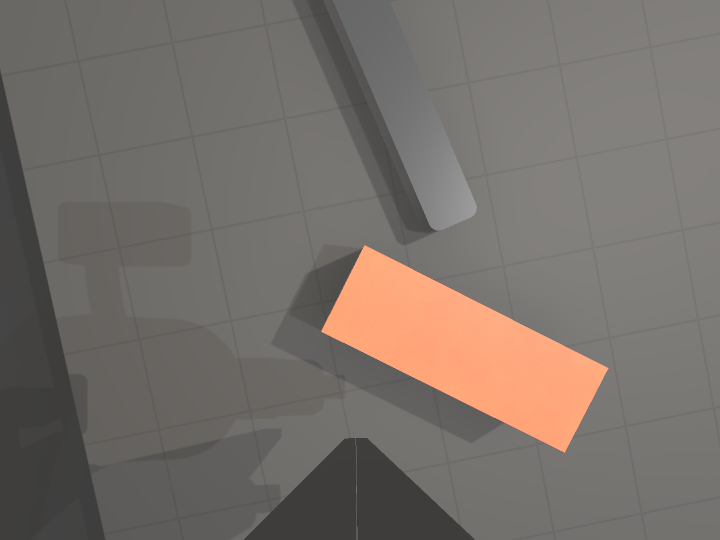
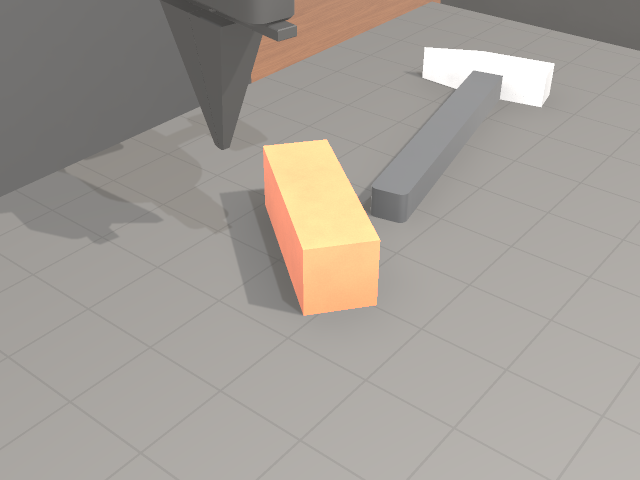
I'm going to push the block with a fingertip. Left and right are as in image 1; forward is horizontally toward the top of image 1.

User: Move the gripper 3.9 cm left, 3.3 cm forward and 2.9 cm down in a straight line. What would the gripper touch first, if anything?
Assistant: Nothing
